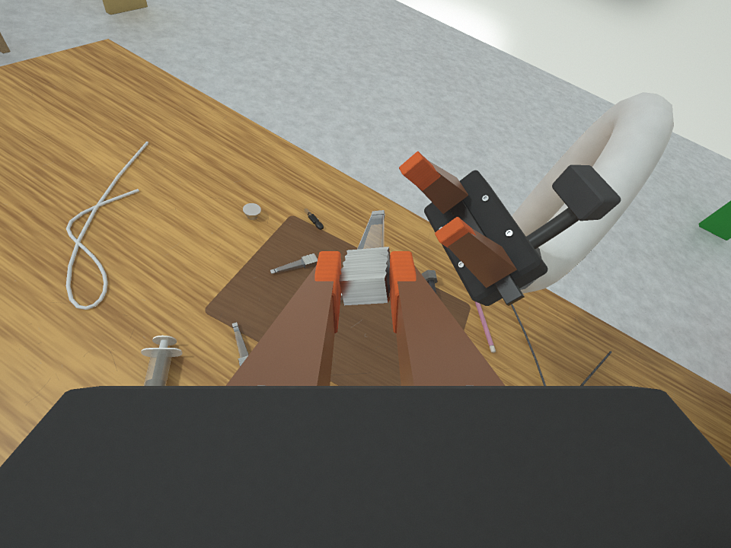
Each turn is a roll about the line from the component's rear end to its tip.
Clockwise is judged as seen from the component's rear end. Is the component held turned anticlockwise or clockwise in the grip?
Anticlockwise
